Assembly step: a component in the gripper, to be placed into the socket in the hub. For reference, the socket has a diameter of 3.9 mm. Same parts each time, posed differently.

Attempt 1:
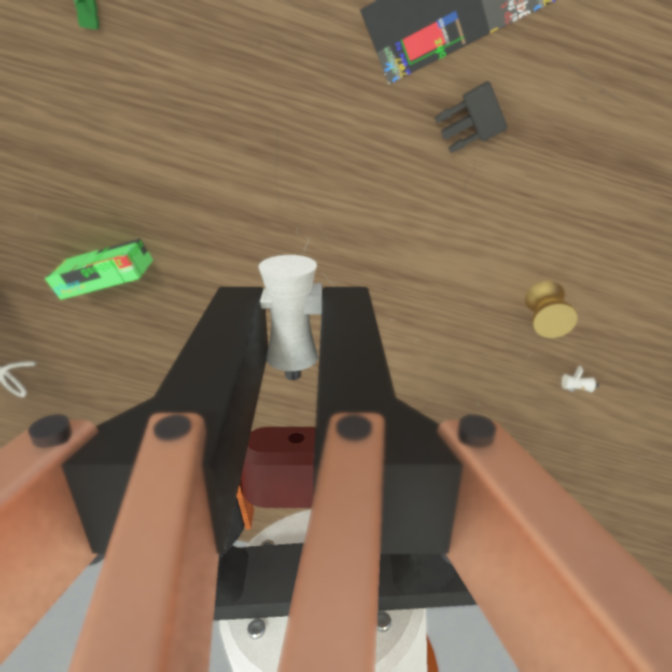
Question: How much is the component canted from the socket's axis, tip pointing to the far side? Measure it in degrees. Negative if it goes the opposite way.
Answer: 0
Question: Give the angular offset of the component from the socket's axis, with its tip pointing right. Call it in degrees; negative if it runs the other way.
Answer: 0
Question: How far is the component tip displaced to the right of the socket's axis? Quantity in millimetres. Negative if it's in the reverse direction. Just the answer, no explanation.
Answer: 0.0
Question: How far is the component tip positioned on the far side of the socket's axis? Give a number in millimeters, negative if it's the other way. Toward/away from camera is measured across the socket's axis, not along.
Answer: 0.0
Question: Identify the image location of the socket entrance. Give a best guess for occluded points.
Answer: [296, 437]
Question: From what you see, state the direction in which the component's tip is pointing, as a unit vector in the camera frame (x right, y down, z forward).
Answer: [0.00, 0.87, 0.50]

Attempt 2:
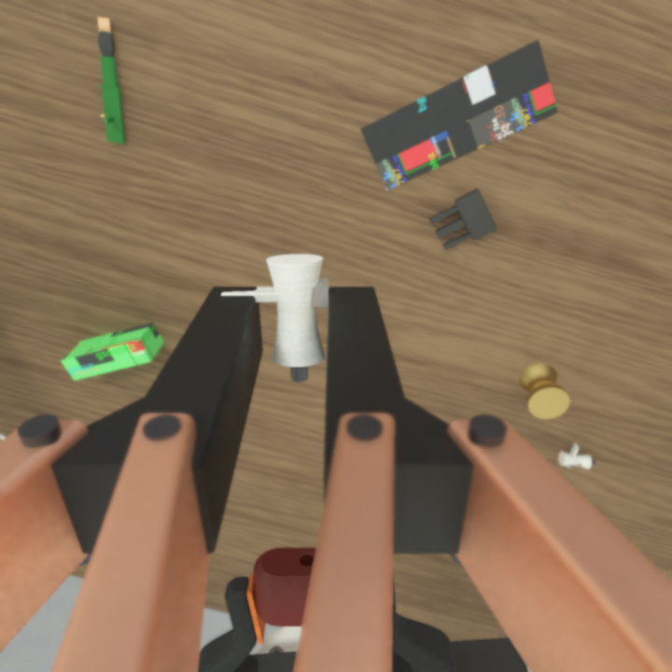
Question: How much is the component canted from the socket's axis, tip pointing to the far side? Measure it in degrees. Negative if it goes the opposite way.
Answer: -6
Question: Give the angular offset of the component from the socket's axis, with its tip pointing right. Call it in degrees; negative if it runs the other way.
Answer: 0
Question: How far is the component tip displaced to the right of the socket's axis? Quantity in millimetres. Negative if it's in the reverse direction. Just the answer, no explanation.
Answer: -0.3
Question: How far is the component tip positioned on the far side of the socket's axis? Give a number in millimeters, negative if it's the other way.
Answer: -1.4
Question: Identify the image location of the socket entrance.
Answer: [306, 559]
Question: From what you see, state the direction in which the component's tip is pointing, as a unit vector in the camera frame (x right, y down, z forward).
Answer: [0.01, 0.95, 0.31]

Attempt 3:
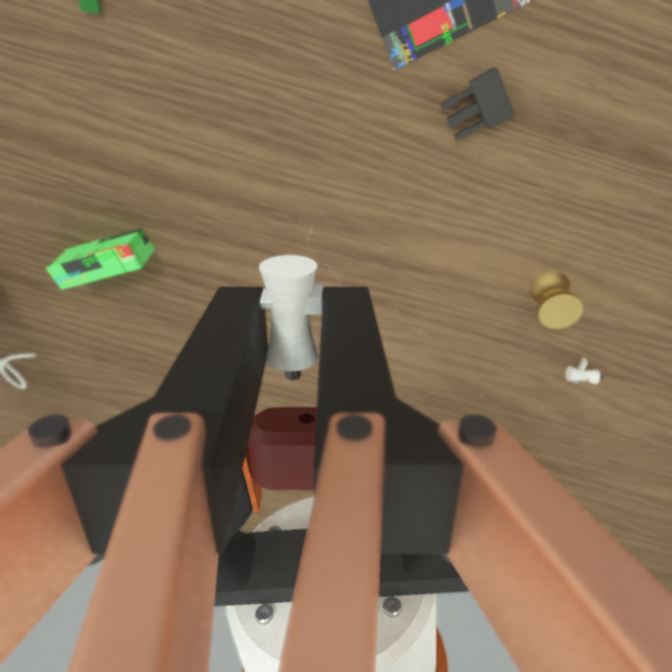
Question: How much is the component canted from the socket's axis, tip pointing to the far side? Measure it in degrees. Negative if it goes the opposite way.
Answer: 0
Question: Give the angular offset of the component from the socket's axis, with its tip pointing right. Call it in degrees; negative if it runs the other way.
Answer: 0
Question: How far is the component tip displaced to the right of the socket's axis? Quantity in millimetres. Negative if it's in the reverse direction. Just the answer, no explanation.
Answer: -2.6
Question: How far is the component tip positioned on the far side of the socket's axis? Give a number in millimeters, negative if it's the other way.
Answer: 0.3
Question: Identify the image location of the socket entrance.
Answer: [306, 417]
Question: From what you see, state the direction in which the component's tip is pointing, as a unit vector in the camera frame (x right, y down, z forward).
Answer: [0.00, 0.86, 0.51]

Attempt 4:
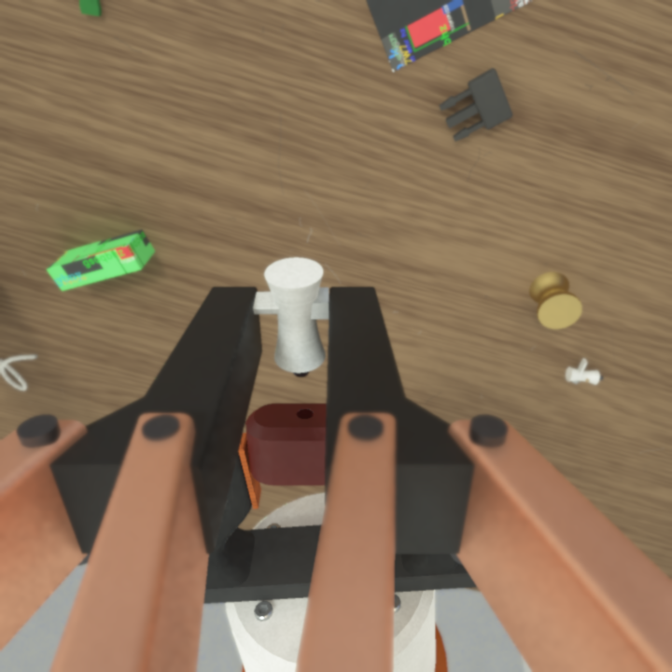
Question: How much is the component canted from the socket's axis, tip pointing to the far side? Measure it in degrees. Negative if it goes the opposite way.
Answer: 9
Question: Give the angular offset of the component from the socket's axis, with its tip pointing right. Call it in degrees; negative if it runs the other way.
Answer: 1
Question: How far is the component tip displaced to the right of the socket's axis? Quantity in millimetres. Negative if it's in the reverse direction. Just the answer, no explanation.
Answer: -0.5
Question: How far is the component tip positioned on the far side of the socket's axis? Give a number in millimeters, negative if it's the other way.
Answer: 0.8
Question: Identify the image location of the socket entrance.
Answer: [305, 413]
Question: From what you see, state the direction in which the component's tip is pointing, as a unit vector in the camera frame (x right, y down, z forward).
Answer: [0.01, 0.78, 0.62]

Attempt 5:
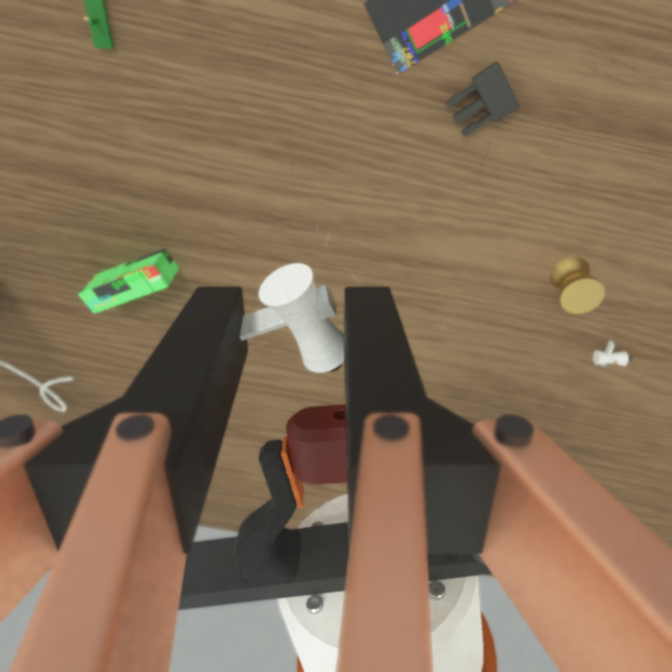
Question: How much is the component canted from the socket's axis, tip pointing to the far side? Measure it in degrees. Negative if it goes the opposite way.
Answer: 16
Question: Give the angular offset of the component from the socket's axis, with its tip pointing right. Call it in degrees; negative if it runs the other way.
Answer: 17
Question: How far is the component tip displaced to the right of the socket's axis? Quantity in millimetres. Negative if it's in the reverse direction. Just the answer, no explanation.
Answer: -0.3
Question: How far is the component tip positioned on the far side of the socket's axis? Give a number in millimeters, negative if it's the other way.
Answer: -2.9
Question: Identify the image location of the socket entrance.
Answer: [341, 414]
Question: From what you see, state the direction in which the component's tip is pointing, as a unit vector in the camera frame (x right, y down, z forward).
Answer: [0.36, 0.64, 0.68]

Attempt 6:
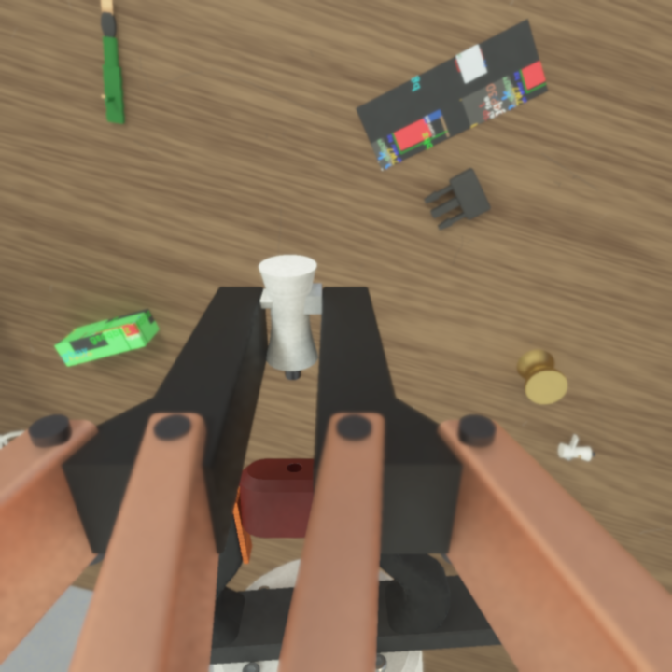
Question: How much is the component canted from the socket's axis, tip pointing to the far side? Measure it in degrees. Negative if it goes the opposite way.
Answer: 9
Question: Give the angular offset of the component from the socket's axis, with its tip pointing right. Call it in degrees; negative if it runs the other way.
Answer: 1
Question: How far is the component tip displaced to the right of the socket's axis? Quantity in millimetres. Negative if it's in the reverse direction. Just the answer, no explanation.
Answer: 0.3
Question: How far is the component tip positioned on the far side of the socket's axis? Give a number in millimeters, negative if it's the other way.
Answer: -7.1
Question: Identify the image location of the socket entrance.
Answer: [294, 467]
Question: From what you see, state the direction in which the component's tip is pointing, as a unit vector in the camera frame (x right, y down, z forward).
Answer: [0.00, 0.87, 0.50]

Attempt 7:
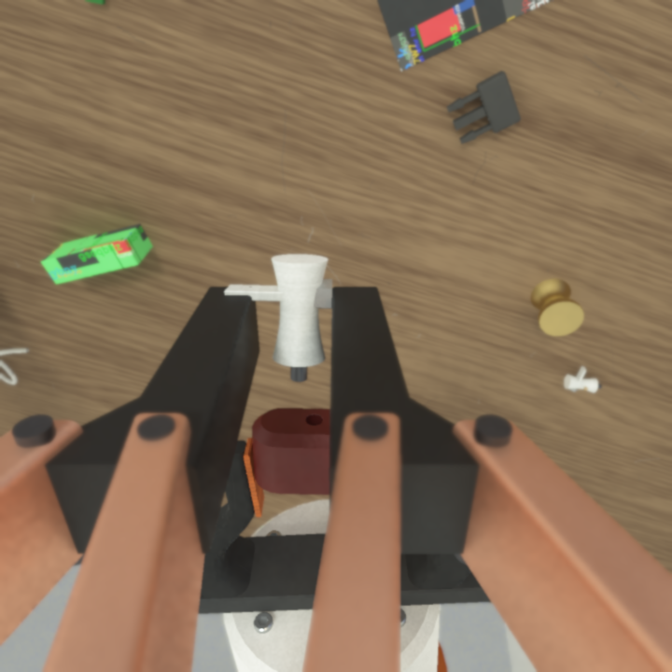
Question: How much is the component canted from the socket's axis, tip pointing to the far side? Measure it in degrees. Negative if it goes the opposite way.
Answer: -12
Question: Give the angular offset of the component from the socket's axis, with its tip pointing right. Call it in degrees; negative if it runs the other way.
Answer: -1
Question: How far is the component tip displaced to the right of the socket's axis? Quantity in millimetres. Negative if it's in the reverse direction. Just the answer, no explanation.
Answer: -3.4
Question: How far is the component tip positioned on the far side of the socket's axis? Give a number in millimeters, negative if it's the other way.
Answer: 1.2
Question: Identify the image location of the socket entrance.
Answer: [314, 419]
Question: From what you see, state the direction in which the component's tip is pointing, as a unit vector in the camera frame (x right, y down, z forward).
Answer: [-0.03, 0.95, 0.31]
